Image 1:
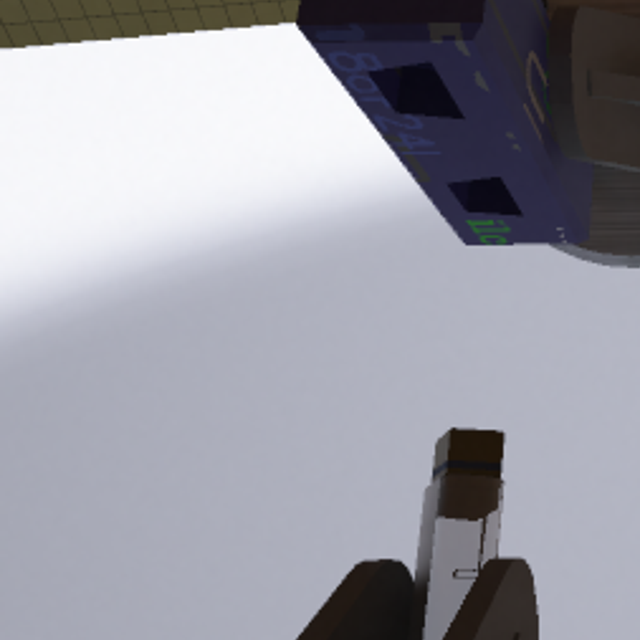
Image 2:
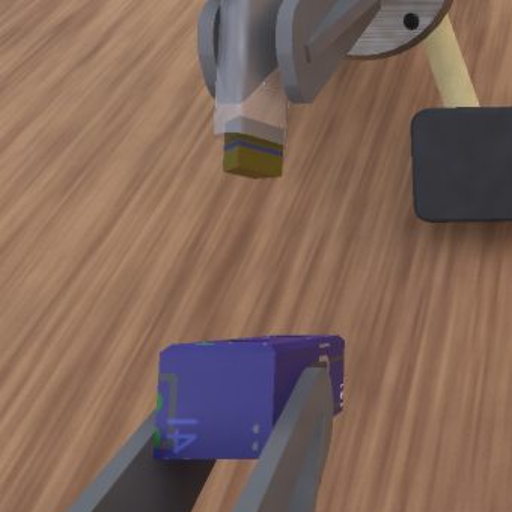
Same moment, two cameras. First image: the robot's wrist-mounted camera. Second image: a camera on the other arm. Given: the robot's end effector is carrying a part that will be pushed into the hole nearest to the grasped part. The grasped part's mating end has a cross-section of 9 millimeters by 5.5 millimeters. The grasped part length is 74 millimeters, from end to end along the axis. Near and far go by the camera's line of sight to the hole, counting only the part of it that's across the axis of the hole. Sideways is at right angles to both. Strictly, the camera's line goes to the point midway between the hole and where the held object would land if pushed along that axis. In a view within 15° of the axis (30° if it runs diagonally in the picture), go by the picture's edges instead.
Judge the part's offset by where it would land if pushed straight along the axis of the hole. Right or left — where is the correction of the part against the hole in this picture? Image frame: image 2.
Right
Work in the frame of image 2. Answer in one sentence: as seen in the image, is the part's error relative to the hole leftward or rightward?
Its error is leftward.
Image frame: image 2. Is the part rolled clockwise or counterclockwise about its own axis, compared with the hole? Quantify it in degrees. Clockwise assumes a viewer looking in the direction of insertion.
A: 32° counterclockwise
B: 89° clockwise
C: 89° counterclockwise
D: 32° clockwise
D
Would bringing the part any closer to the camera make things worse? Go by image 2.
Yes
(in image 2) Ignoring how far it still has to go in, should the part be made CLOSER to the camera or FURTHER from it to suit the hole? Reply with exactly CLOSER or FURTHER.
FURTHER
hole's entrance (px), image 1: (484, 197)
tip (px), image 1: (468, 436)
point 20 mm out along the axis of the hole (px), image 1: (467, 360)
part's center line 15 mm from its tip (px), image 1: (454, 575)
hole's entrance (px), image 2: (248, 340)
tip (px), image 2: (249, 173)
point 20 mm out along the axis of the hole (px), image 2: (253, 222)
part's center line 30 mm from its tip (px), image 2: (257, 4)
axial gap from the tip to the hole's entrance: 27.8 mm
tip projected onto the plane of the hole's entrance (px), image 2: (242, 341)
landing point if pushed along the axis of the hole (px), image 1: (491, 208)
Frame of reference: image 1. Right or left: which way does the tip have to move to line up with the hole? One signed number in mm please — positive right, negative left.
-0.9
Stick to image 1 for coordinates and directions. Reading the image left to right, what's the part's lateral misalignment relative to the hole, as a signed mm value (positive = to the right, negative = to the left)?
+0.9 mm
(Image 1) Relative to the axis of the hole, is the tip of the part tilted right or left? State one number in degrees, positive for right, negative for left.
0
